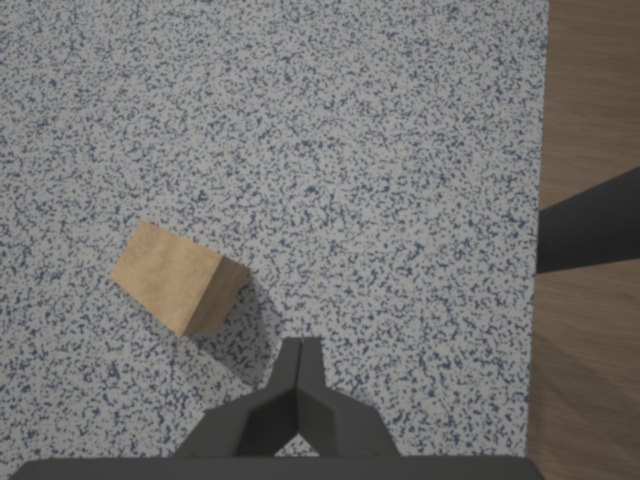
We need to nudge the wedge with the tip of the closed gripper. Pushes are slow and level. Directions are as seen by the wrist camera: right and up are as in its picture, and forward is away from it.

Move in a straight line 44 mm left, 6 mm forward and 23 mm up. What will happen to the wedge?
It slides along with almost no turn.

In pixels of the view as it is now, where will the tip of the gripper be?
(196, 294)

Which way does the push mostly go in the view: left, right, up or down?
left

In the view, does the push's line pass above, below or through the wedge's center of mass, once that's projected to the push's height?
Through it
